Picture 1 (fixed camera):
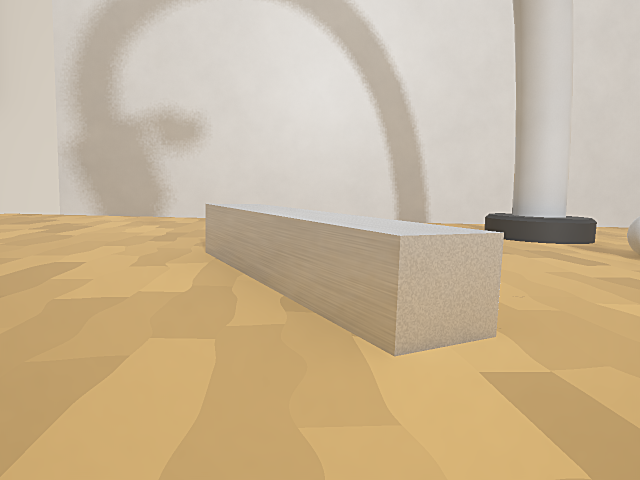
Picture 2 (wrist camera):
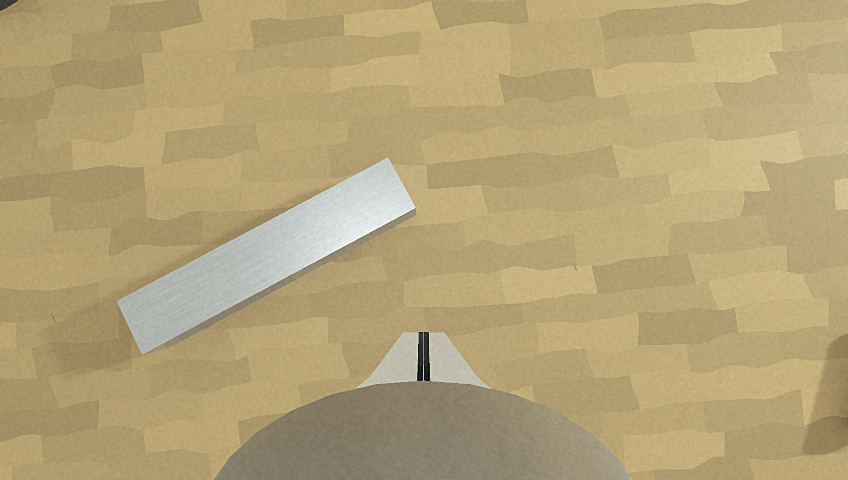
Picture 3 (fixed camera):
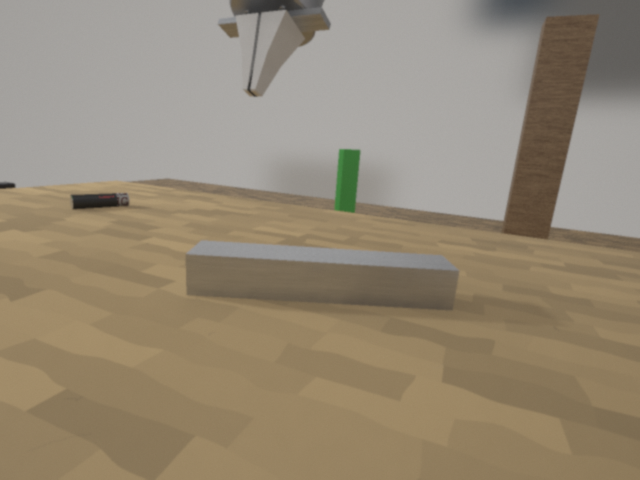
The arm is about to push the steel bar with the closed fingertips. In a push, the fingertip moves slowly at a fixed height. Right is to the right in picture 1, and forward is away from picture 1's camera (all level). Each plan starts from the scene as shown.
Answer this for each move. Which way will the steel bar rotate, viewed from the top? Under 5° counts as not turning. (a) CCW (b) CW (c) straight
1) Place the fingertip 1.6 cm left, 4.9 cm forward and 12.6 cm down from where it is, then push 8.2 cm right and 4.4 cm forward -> a
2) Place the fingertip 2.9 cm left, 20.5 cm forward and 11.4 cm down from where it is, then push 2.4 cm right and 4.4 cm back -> c
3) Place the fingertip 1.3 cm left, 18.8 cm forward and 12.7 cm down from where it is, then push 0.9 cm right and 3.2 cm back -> c
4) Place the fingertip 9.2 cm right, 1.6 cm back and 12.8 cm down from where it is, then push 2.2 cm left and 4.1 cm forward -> c
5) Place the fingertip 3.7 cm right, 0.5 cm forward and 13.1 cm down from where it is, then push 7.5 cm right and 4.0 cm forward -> a
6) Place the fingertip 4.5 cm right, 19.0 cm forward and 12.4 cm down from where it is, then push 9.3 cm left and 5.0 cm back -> a
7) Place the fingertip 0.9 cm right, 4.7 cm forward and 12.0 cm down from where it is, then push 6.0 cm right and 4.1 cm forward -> a
